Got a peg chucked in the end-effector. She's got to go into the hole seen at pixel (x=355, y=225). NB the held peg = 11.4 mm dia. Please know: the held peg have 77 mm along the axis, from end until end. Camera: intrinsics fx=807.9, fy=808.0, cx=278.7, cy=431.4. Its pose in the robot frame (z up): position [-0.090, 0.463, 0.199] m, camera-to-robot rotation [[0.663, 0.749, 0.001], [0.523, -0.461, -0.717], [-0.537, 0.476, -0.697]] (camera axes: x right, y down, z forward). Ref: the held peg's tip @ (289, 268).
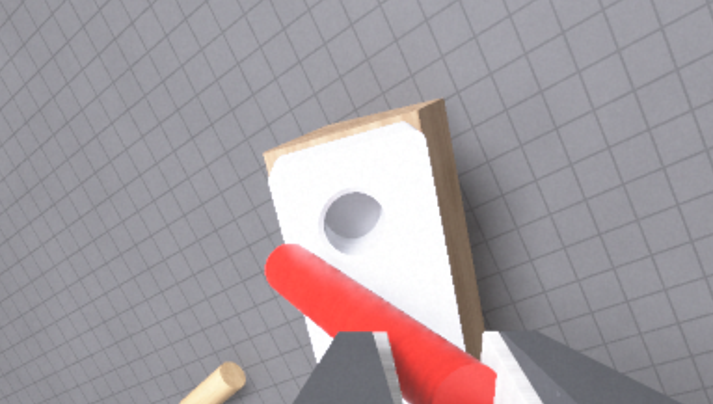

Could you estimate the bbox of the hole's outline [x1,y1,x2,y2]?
[323, 193, 387, 256]
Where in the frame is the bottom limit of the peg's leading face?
(289, 293)
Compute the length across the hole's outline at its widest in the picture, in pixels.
65
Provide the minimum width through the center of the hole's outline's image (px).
62
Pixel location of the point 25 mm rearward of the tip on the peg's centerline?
(331, 299)
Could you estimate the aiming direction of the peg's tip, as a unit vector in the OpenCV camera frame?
[-0.32, -0.42, 0.85]
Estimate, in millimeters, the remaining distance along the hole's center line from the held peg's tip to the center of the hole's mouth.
Can't tell exactly when looking along the axis: probably 0 to 8 mm. A look from the side would settle it.
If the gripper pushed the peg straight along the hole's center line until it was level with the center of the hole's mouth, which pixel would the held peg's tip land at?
(289, 266)
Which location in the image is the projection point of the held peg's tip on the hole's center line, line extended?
(355, 227)
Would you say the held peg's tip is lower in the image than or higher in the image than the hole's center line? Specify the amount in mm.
9 mm lower
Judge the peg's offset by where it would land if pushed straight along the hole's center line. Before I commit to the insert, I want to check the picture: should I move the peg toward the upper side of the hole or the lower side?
Move it toward the upper side in the picture.
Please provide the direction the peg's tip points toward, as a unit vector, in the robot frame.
[-0.52, -0.58, -0.62]
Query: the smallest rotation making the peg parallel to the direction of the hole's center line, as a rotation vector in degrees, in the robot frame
[14, -16, 3]
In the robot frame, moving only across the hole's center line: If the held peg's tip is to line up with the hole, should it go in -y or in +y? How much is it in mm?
14 mm +y
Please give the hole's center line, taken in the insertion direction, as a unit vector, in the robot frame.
[-0.28, -0.43, -0.86]
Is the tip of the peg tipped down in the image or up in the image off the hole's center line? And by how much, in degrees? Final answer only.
1° up
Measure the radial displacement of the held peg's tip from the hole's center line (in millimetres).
17
